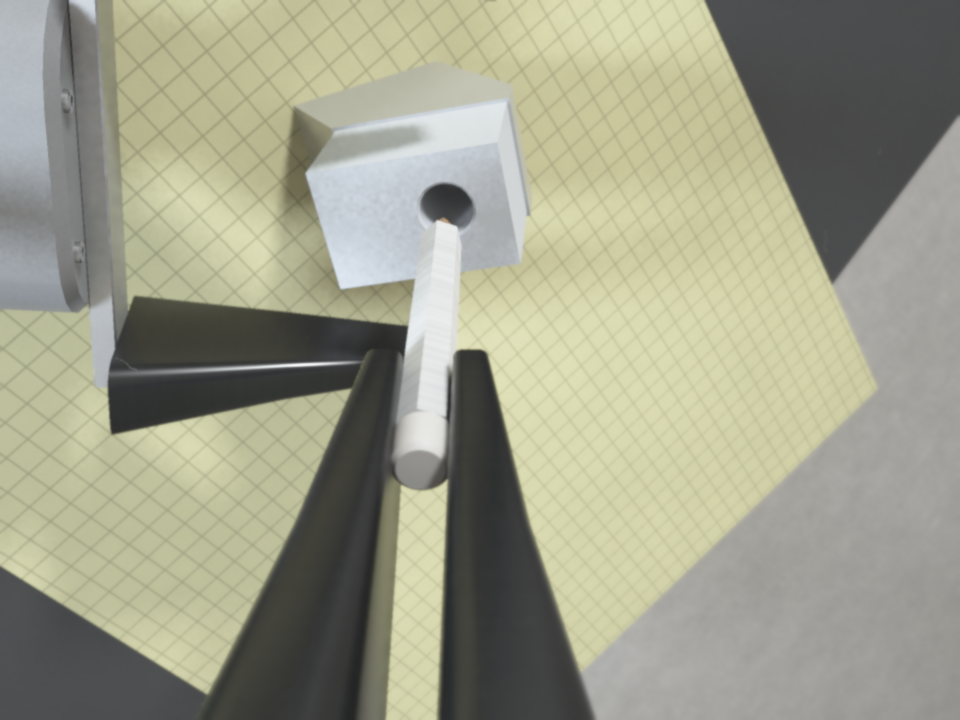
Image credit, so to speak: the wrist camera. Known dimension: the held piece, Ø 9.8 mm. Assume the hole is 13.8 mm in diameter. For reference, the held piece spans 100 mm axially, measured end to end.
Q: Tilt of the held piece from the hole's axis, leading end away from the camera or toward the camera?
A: Away
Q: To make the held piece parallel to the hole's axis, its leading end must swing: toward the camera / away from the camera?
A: Toward
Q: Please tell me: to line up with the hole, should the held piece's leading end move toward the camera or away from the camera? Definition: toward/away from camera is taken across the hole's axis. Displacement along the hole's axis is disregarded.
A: Away
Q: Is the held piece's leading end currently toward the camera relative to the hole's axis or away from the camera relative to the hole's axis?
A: Toward
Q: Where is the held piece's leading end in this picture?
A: (443, 219)
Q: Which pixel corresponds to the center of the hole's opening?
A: (446, 210)
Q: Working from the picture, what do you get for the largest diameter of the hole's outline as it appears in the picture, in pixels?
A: 54 px
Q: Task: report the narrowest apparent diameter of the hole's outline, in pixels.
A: 50 px
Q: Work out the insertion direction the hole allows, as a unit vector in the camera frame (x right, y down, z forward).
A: [0.09, -0.53, 0.85]
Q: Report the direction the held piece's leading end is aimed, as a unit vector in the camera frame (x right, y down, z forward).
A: [0.00, -0.52, 0.85]
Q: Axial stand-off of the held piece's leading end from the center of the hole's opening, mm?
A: 8 mm
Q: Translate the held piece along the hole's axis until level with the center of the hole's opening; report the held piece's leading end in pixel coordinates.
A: (447, 206)
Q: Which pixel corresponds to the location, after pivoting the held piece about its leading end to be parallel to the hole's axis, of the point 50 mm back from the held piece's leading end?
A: (413, 317)
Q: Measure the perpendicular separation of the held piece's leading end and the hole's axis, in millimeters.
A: 1 mm
